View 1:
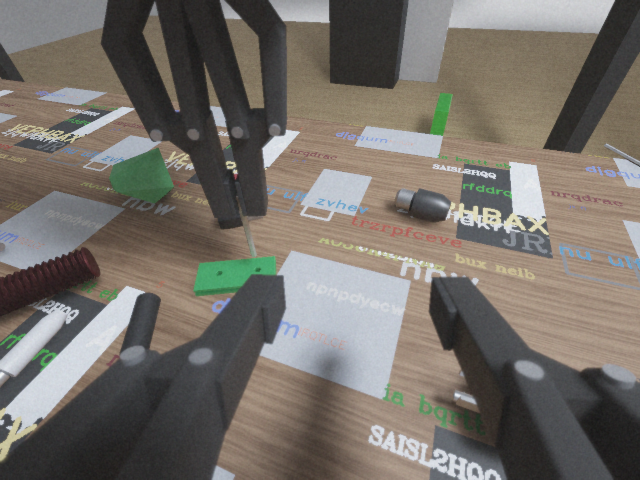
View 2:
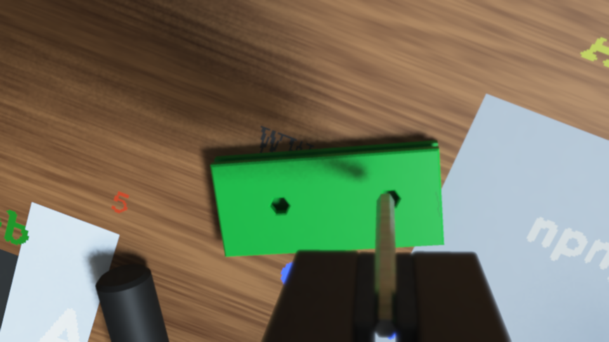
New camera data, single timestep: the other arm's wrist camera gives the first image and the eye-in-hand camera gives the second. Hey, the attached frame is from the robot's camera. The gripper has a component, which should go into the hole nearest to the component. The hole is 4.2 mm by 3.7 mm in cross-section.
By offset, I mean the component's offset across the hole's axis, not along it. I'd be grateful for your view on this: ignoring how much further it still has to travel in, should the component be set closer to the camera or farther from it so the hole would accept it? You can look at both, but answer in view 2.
farther
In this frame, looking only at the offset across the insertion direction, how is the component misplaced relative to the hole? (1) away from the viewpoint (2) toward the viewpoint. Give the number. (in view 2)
2
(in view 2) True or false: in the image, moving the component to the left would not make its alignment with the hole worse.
False
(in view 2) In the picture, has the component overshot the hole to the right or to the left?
It has overshot to the left.
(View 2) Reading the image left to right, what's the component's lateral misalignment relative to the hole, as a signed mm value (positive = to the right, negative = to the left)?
-0.9 mm
